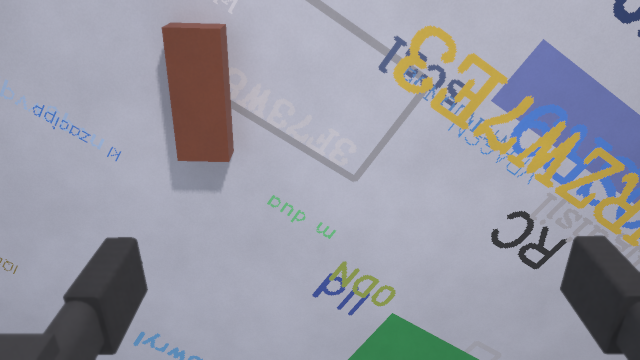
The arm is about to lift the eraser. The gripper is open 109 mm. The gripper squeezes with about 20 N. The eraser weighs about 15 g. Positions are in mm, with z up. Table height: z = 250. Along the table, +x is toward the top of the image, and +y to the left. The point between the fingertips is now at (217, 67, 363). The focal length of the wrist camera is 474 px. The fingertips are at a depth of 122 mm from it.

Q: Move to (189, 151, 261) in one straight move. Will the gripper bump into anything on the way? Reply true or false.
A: false
